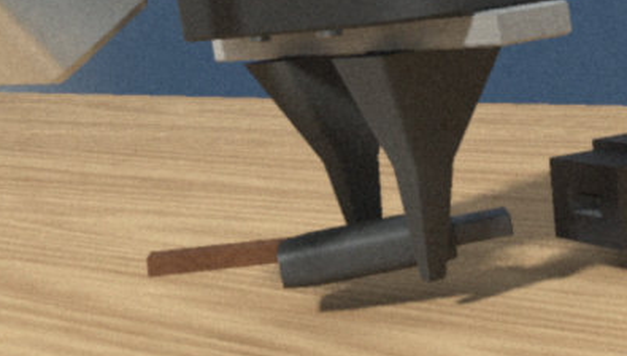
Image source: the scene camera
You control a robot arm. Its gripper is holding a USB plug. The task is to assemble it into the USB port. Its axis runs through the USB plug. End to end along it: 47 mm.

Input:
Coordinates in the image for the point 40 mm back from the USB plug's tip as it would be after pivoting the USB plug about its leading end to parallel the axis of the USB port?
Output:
(335,255)

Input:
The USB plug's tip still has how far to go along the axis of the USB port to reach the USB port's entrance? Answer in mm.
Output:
16 mm

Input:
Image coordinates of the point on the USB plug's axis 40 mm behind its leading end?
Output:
(318,257)

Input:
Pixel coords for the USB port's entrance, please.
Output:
(584,203)

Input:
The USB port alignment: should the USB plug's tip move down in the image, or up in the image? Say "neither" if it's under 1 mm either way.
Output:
neither

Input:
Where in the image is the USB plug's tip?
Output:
(509,220)

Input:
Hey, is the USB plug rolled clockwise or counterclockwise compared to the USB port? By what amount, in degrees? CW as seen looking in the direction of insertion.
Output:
counterclockwise, 2.9°

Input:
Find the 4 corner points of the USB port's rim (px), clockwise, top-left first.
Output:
(567,189), (600,194), (602,217), (569,211)

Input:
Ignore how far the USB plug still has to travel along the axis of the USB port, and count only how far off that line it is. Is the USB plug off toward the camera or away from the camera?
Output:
away from the camera

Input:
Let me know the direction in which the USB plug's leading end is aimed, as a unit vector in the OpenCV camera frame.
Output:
[0.97, -0.18, 0.12]

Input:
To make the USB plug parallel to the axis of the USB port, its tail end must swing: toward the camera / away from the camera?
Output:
toward

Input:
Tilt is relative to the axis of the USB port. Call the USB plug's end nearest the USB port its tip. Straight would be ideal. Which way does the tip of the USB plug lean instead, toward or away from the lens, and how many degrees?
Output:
Toward the lens, 27.5°

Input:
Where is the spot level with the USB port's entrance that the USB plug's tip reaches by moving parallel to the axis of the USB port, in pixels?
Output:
(572,207)

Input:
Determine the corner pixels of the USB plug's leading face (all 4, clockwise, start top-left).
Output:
(505,205), (509,213), (513,235), (509,226)

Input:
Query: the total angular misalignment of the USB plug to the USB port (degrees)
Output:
27.5°
